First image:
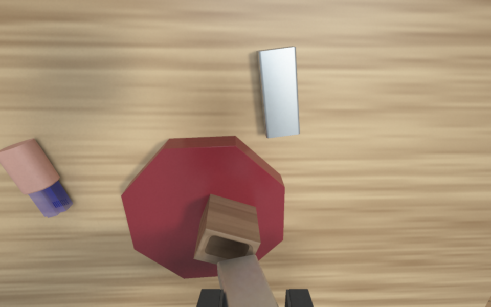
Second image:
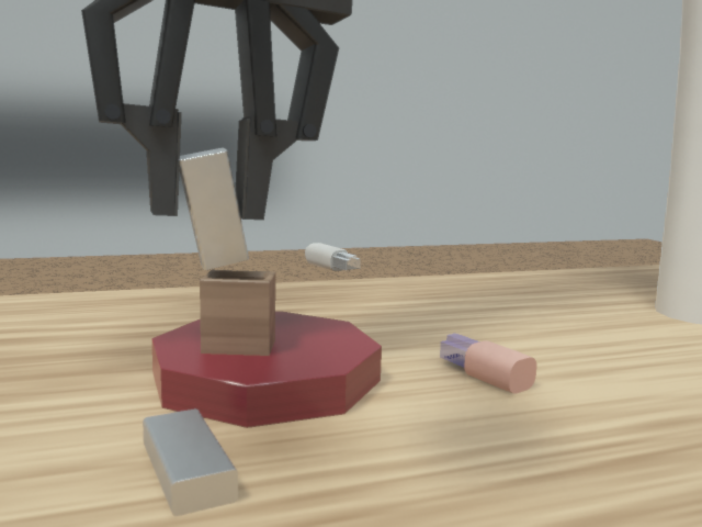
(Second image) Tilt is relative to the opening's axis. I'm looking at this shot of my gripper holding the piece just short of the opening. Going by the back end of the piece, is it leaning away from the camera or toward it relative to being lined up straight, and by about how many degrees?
Toward the camera, 7°
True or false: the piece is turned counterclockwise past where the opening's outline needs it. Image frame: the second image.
True
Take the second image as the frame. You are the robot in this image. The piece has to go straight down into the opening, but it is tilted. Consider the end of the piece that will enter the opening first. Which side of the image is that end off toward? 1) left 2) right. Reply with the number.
2
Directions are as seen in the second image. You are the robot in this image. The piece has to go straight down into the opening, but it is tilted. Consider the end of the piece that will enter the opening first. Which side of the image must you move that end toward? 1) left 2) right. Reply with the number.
1
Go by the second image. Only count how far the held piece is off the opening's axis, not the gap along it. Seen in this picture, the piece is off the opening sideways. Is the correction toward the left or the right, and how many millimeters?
Toward the right, 4.8 mm
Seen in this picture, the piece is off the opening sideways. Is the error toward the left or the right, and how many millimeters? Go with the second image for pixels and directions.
Toward the left, 4.8 mm
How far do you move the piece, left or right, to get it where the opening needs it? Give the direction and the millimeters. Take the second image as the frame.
4.8 mm right
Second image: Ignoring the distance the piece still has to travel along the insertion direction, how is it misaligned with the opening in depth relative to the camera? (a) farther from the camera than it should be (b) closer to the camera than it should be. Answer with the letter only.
a
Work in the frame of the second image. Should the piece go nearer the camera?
Yes
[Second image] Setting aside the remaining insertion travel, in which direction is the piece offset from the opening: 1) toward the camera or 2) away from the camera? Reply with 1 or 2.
2
